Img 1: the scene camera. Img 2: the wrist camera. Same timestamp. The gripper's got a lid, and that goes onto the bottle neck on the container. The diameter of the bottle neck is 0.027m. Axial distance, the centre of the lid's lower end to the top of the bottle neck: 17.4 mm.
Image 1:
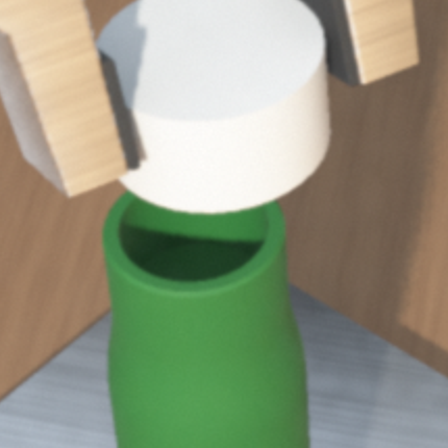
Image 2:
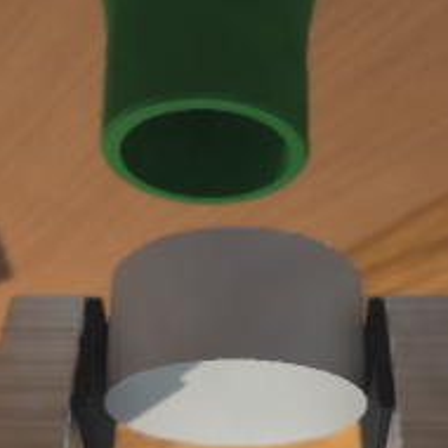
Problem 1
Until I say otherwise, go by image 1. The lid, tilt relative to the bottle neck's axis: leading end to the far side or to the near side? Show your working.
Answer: If it were straight, the lid would be seen about 47° from end-on
It's seen about 50° from end-on
Its tail end leans 50 - 47 = 3° to the far side, so its leading end points to the near side
Answer: near side
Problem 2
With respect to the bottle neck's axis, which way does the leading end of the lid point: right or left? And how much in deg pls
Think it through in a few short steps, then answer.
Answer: Leading end at (217, 139)
10 mm back along its center line: (211, 83)
If it were straight, that would be at (213, 85)
The difference has a component of 1.5 px left
At about 7.26 px/mm, that's 1.5 / 7.26 = 0.2 mm
Its tail end leans asin(0.2 / 10) = 1° that way, so its leading end points right
Answer: 1 degree right
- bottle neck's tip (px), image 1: (193, 227)
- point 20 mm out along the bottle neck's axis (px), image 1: (183, 126)
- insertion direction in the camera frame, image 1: [0.08, 0.69, 0.72]
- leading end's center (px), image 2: (237, 288)
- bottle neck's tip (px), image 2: (205, 157)
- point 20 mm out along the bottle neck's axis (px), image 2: (202, 300)
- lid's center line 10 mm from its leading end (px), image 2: (236, 361)
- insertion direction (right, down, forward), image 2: [0.00, -0.96, 0.29]
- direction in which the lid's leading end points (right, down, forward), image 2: [0.00, -0.94, 0.34]
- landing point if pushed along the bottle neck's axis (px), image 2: (238, 165)
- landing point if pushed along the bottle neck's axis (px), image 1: (224, 226)
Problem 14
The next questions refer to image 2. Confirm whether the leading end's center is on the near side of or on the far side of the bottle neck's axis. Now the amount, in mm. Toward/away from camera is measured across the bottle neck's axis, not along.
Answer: 1.9 mm to the far side
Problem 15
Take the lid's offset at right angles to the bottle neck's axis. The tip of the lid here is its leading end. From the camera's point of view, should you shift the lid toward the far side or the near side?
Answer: The near side
